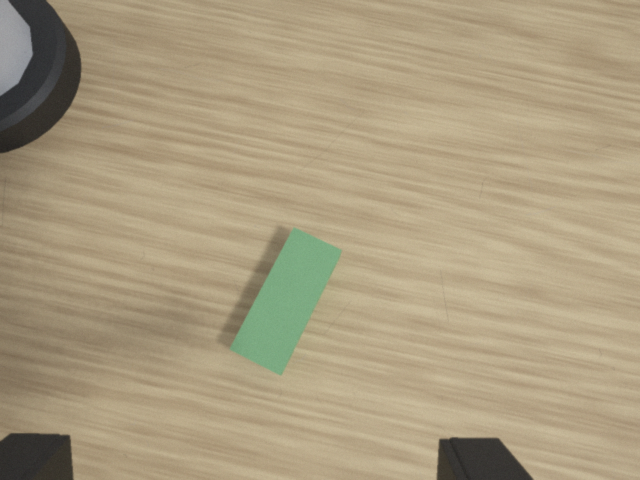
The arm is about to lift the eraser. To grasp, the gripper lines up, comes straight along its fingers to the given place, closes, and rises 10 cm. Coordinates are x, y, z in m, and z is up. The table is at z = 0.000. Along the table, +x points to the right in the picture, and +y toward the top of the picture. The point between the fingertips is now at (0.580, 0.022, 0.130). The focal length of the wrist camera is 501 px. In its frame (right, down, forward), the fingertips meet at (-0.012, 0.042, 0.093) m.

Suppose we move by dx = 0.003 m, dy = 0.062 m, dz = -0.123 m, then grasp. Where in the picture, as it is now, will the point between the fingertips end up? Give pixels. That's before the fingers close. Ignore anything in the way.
(295, 269)

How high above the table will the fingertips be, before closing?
0.008 m

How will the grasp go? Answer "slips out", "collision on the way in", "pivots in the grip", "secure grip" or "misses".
secure grip

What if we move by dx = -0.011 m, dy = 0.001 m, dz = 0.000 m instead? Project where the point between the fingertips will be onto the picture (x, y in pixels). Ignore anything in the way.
(197, 462)

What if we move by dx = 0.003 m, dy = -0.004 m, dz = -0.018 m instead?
(278, 470)

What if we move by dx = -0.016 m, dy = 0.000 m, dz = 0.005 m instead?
(158, 470)

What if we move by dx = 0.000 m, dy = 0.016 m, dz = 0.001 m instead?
(258, 375)

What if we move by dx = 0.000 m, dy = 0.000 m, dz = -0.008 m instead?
(260, 457)
